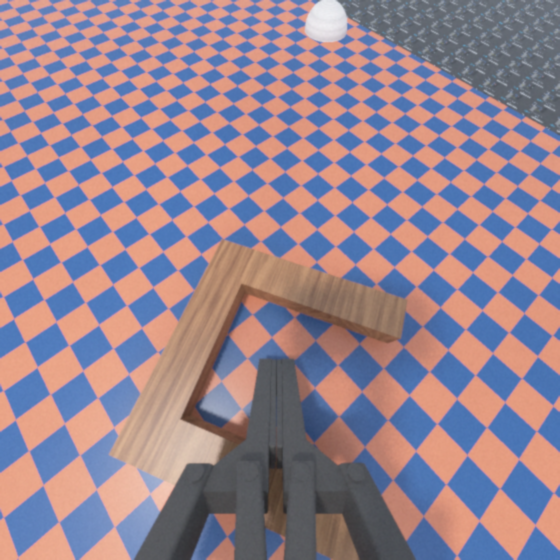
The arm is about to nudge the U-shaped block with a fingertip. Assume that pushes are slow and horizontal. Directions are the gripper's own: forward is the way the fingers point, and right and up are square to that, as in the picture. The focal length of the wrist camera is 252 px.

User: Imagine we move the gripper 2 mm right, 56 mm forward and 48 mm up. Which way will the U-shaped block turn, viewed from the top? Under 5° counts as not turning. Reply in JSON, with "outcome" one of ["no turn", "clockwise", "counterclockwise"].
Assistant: {"outcome": "counterclockwise"}

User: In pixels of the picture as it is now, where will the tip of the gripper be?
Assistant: (280, 231)

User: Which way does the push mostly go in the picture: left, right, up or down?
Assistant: up
